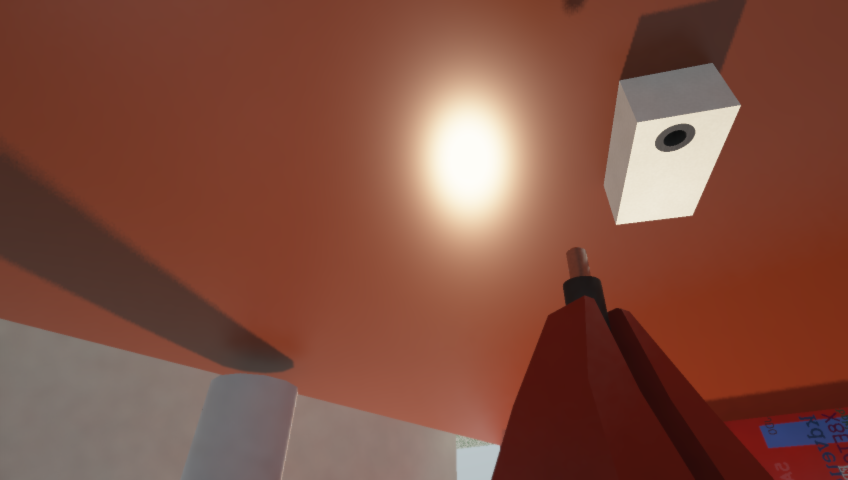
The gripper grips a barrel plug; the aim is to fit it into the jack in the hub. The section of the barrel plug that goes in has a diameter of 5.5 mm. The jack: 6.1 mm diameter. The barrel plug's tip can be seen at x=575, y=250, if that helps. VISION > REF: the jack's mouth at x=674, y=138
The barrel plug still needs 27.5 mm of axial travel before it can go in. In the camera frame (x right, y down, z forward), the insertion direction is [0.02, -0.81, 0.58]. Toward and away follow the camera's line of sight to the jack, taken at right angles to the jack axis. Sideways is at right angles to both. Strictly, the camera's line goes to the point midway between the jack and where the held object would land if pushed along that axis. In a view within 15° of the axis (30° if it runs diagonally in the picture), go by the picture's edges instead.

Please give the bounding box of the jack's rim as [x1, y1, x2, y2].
[663, 129, 686, 146]
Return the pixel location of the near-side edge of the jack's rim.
x=673, y=131
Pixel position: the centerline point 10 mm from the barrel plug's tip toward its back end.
x=581, y=281
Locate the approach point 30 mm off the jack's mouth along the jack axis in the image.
x=714, y=219
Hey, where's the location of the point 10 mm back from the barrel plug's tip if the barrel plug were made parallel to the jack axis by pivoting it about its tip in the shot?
x=582, y=280
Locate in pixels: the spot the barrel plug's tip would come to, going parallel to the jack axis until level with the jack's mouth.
x=559, y=180
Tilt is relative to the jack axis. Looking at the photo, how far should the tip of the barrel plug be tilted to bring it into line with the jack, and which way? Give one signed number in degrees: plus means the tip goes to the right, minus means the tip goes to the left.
-2.4°
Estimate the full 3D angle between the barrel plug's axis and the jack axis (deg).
2.5
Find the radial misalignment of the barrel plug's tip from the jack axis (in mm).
33.8
